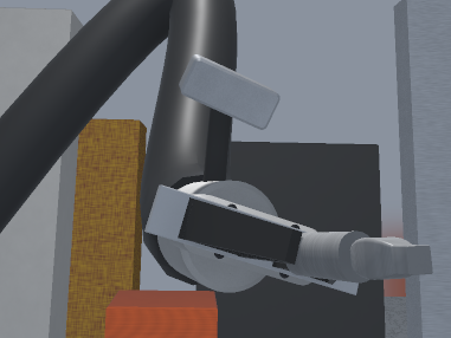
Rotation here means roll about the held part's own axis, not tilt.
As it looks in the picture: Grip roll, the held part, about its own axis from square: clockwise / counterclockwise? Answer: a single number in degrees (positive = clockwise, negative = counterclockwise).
-16.3
